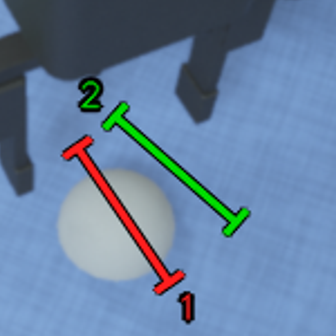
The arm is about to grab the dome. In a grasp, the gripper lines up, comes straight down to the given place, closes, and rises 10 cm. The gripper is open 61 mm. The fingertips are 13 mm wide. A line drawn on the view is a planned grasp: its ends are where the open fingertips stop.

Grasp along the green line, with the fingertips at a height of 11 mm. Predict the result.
The fingers miss it, and close on air.
